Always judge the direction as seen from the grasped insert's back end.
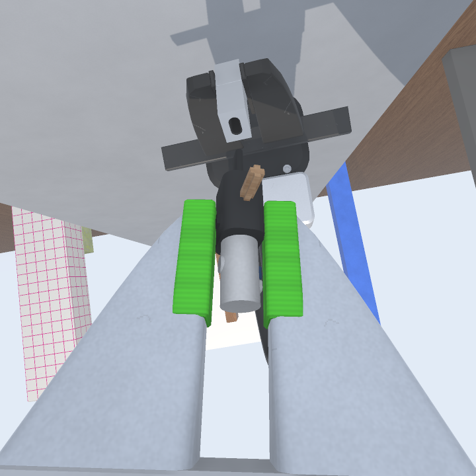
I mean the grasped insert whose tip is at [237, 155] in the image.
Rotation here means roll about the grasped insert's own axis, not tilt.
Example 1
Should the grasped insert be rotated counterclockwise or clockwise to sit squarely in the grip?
Counterclockwise
